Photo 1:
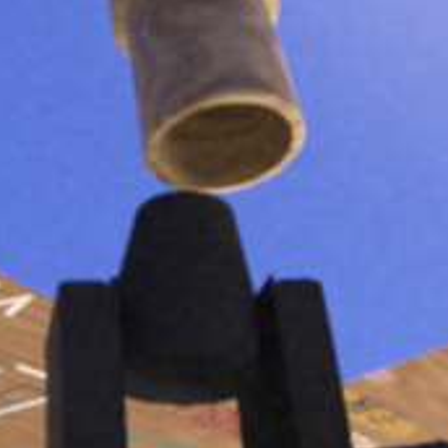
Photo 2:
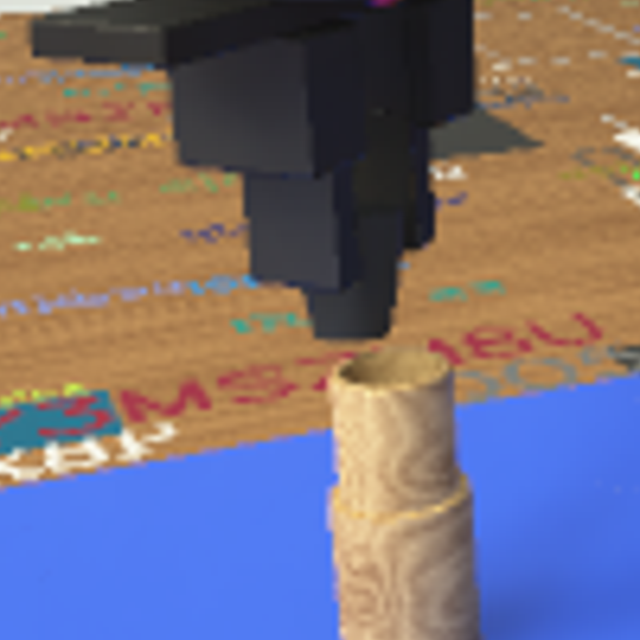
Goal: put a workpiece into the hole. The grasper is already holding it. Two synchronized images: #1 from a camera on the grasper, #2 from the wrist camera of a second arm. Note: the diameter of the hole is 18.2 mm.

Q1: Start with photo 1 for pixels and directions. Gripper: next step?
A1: Swing the workpiece's tail end 7° right, pivoting on its leading end. Shift the workpiece 7 mm right and 8 mm closer to the camera. Then guide it straight in.
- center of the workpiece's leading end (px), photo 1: [184, 217]
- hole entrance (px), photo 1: [224, 148]
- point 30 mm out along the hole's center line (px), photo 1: [264, 371]
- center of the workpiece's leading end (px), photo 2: [352, 334]
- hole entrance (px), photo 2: [390, 368]
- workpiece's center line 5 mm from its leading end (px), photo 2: [351, 307]
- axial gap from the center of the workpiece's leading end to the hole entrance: 4 mm
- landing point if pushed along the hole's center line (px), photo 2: [354, 355]
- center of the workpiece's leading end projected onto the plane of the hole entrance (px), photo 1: [180, 191]

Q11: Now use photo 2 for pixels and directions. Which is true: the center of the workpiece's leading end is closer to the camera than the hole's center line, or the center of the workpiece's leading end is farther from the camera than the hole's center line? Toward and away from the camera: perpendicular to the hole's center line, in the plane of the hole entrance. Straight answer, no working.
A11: farther

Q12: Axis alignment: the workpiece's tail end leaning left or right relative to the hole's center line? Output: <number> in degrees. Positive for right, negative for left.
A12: 2

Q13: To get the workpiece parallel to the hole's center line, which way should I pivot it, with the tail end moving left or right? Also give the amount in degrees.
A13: left, 2°
